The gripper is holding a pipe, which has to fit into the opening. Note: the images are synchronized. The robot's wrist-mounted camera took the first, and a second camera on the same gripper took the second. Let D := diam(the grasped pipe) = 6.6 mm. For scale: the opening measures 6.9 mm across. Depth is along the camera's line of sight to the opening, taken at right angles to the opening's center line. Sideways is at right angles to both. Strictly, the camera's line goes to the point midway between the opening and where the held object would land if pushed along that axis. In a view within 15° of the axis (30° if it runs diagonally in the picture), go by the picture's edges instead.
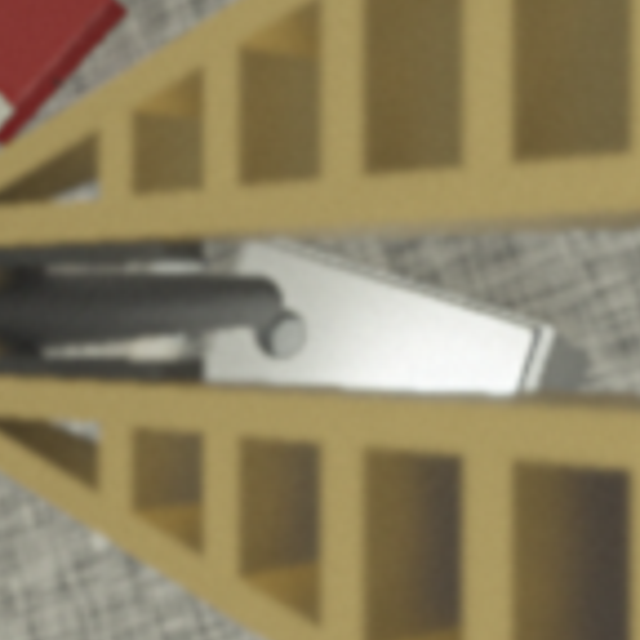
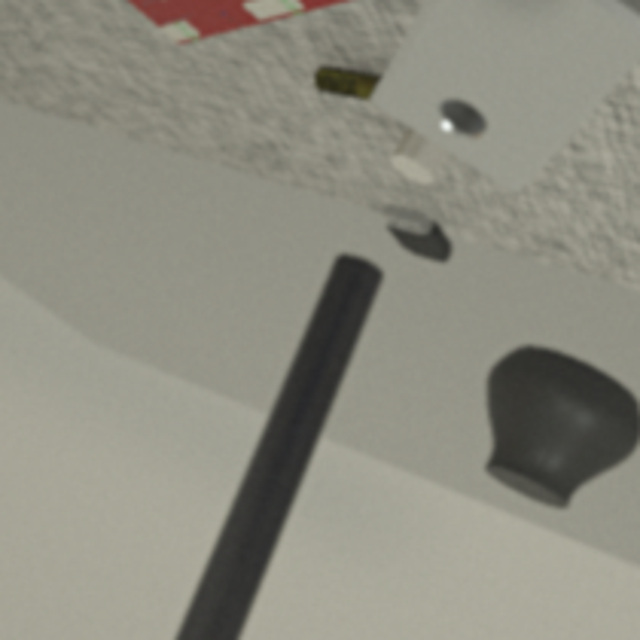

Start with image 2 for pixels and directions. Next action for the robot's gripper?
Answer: Tilt the pipe's rear end 6.1 degrees left and 3.6 degrees toward the camera, pivoting on its tip. Shift the pipe 2 mm right. Then guide it straight in.
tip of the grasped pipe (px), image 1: x=257, y=300
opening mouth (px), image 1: x=279, y=332
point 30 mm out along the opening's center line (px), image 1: x=253, y=318
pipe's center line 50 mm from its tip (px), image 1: x=148, y=305
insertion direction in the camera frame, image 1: [0.28, 0.07, 0.96]
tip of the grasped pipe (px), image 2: x=359, y=267
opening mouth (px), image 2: x=462, y=119
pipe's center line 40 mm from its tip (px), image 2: x=234, y=573
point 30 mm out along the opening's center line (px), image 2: x=369, y=290
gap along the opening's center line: 28 mm
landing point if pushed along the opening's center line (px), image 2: x=446, y=112
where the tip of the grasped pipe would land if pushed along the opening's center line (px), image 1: x=280, y=315
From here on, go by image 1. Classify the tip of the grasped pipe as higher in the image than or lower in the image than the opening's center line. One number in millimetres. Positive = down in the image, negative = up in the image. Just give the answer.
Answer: -2
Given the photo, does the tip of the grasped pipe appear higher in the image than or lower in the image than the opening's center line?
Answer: higher
